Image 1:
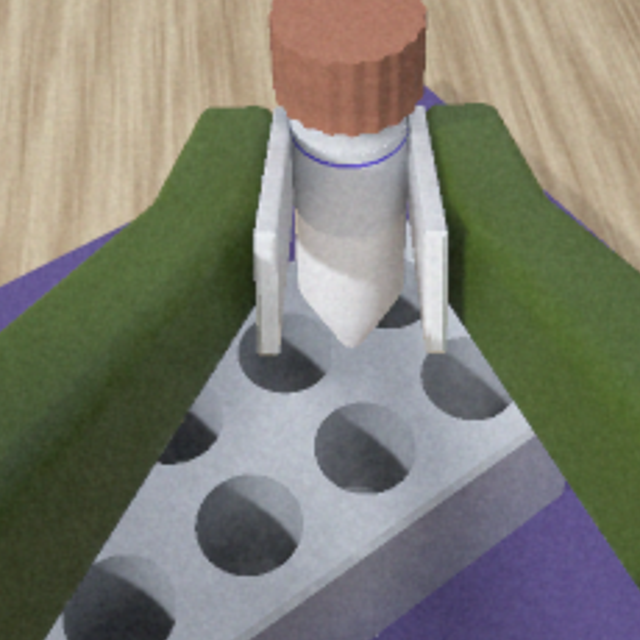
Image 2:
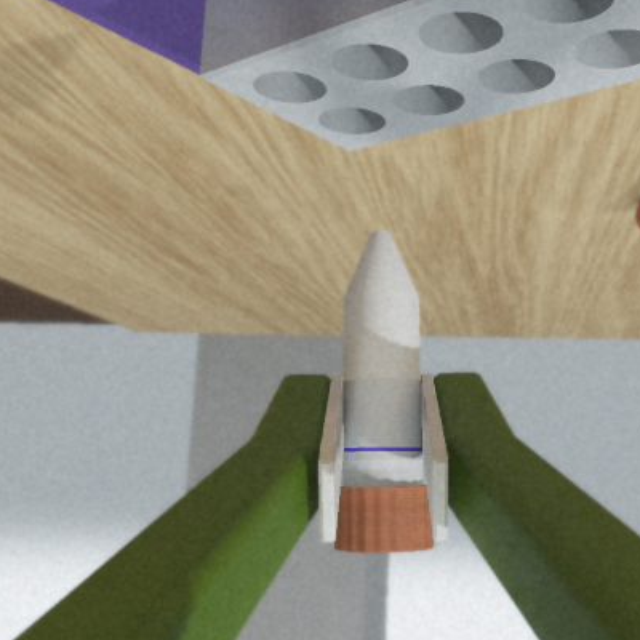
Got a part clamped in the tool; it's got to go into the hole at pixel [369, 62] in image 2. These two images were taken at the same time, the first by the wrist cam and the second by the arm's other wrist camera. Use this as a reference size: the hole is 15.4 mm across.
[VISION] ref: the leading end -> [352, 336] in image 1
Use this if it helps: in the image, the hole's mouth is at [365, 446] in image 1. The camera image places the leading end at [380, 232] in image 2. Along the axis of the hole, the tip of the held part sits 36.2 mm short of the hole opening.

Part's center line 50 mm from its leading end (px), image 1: [348, 40]
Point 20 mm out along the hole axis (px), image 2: [365, 160]
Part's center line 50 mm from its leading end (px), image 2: [384, 524]
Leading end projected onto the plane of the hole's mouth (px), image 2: [387, 46]
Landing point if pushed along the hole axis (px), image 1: [342, 489]
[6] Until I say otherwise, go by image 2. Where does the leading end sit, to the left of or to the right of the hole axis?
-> Right
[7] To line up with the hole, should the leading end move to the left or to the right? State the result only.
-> Left
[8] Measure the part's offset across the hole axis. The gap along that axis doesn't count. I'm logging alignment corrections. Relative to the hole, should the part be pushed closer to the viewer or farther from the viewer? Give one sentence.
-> It should be pushed farther from the viewer.
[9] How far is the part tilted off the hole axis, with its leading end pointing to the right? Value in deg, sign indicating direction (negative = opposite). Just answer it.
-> -3
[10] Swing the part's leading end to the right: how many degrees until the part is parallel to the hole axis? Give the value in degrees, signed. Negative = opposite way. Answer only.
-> 3
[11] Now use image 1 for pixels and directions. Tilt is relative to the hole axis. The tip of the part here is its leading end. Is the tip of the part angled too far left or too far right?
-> Too far right
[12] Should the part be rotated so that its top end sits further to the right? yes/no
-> yes
